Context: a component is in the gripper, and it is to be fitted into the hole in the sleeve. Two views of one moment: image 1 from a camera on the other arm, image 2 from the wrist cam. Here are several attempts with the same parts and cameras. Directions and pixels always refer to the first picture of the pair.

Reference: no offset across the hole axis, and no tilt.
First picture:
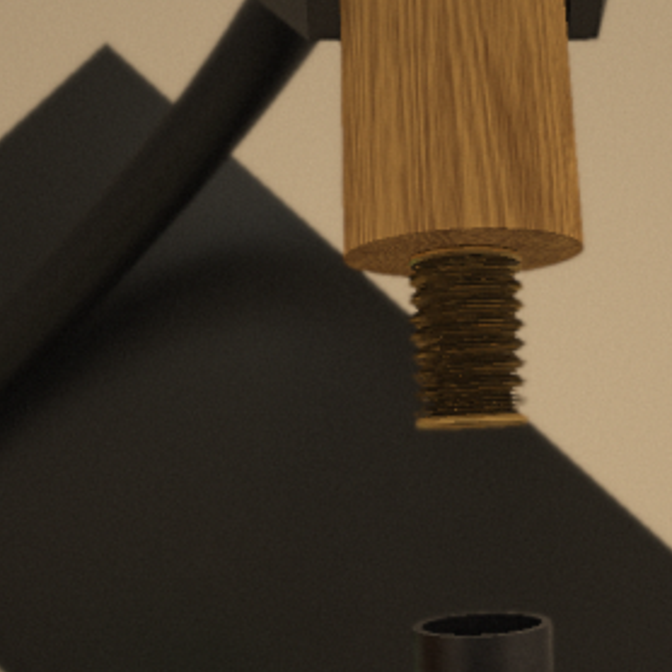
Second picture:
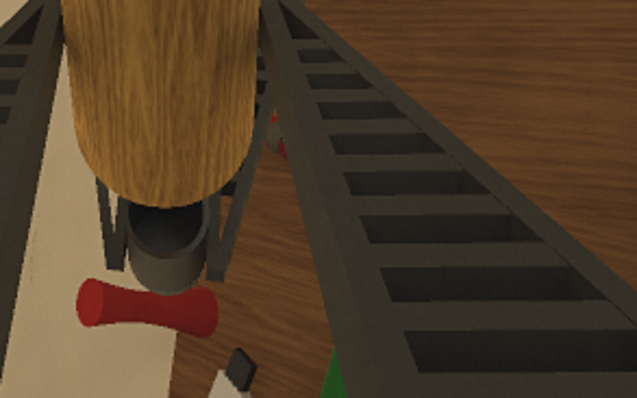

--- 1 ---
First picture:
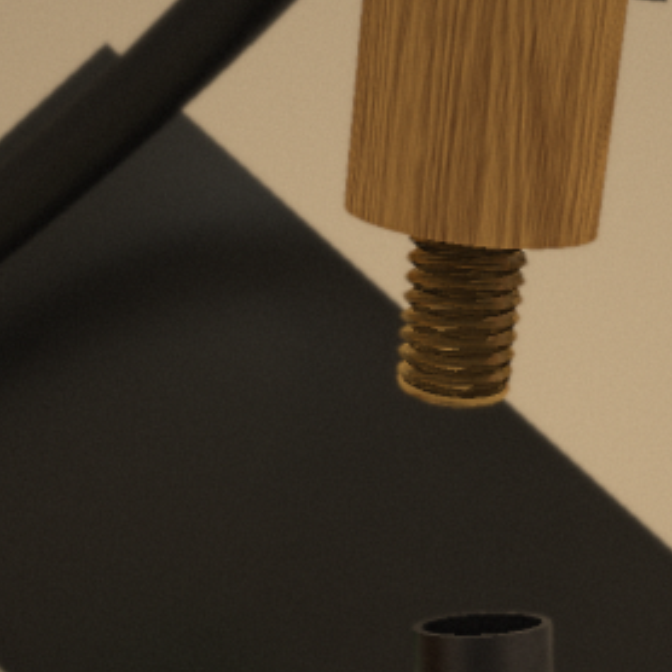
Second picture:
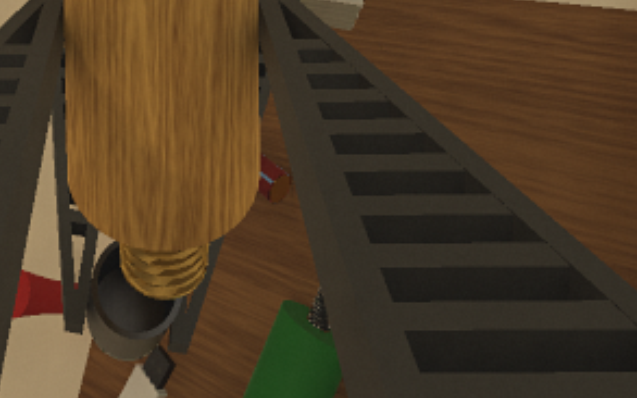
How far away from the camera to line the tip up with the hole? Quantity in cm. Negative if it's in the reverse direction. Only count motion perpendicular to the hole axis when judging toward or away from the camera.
-0.2

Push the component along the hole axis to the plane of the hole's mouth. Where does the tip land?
(464, 621)

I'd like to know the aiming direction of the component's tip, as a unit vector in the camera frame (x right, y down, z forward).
[-0.11, 0.89, 0.45]

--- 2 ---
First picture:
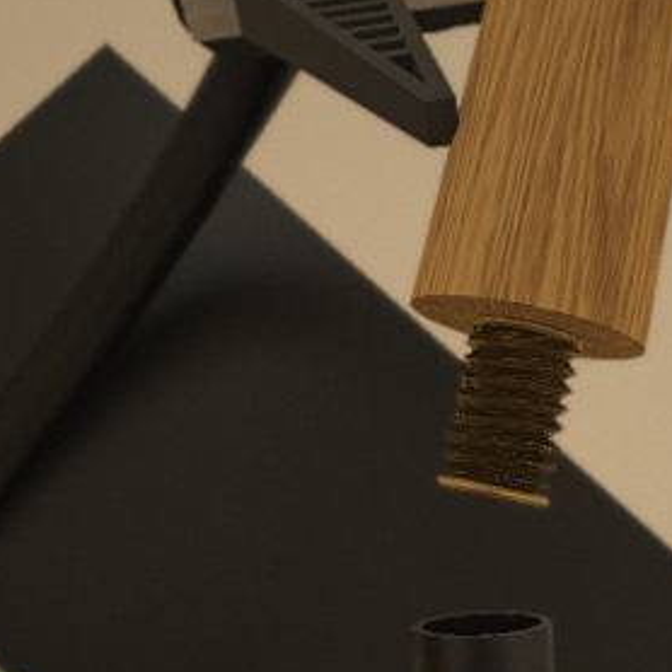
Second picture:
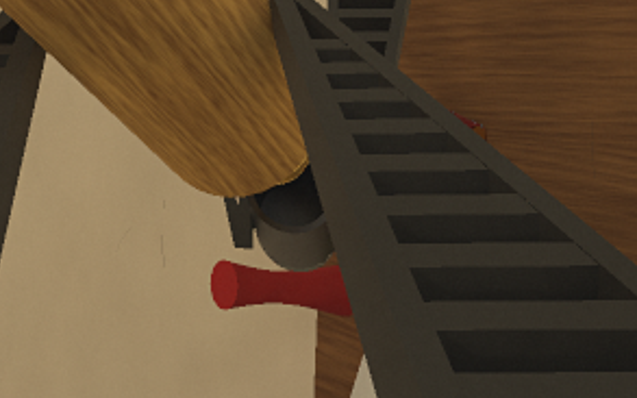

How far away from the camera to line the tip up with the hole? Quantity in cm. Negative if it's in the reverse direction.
0.1

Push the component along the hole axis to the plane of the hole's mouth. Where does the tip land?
(497, 624)

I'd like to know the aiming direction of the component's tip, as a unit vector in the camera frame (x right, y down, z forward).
[-0.21, 0.98, 0.00]

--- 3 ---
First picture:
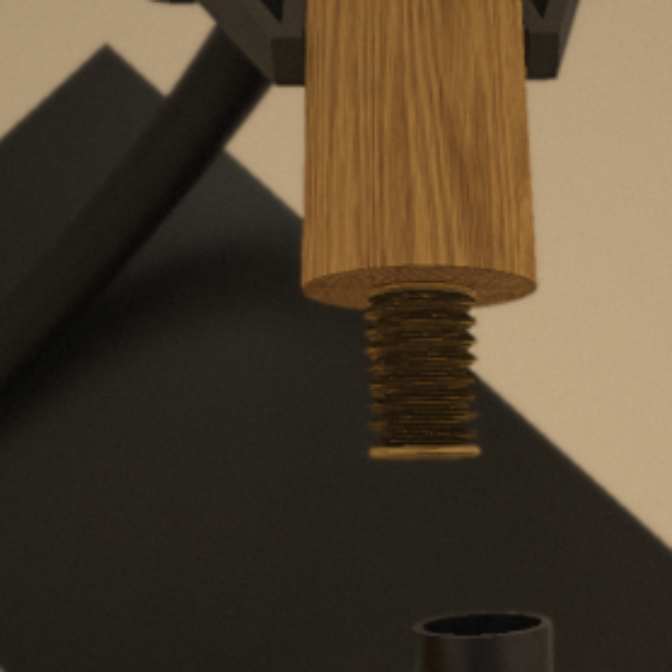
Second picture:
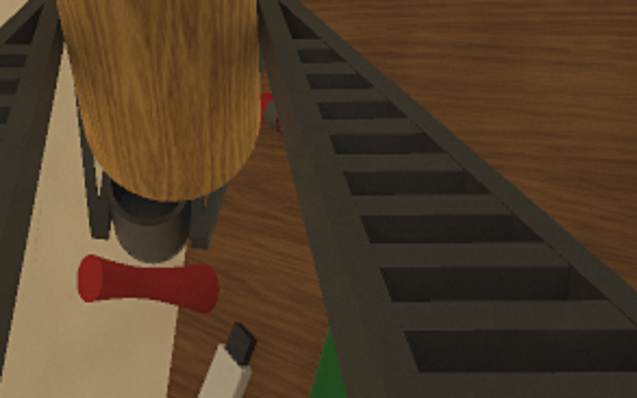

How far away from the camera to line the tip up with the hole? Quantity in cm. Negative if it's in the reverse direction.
-0.2

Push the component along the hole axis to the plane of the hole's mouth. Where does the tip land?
(432, 623)

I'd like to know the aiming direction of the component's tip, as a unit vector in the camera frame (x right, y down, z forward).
[0.02, 1.00, 0.02]

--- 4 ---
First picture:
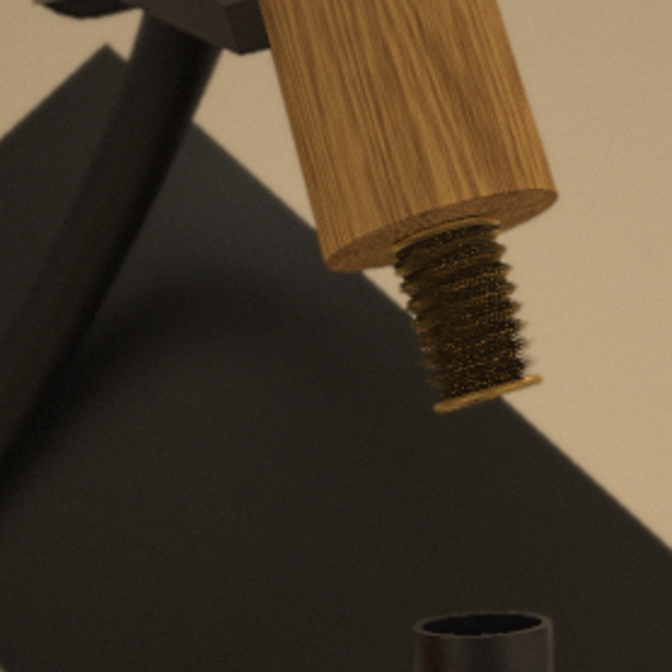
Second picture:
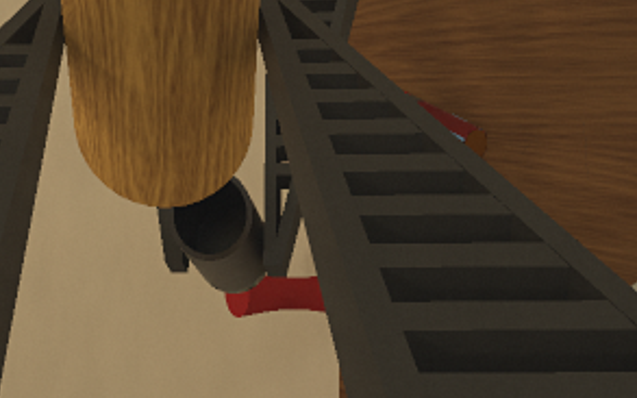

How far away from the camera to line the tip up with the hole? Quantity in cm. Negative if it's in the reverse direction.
0.0

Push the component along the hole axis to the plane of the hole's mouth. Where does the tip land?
(500, 622)

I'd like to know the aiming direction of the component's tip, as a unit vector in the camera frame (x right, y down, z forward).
[0.28, 0.96, 0.08]

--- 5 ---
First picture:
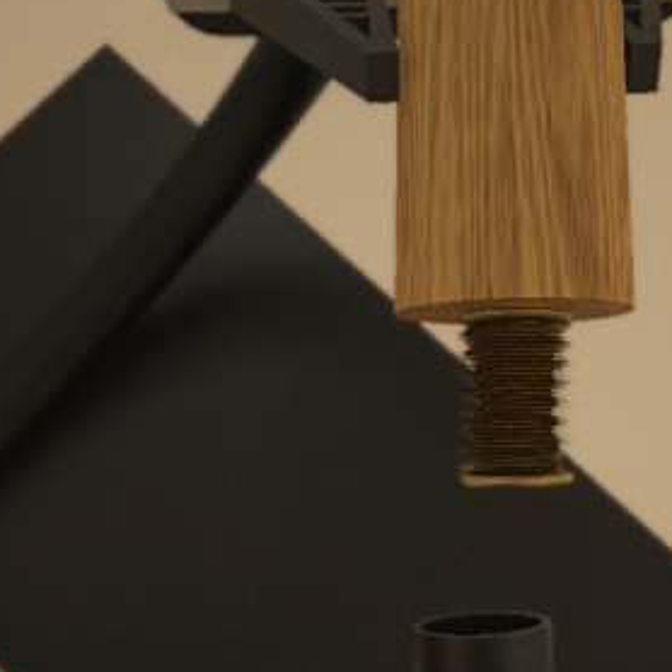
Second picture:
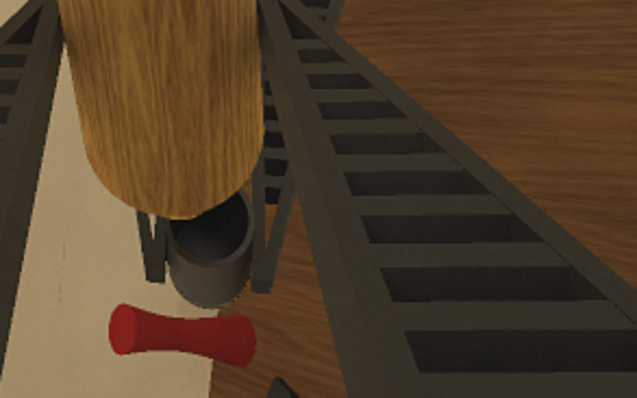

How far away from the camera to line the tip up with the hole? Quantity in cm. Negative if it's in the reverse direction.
-0.1

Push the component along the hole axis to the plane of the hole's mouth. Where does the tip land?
(522, 621)

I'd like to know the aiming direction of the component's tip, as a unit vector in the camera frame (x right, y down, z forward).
[0.02, 1.00, 0.08]
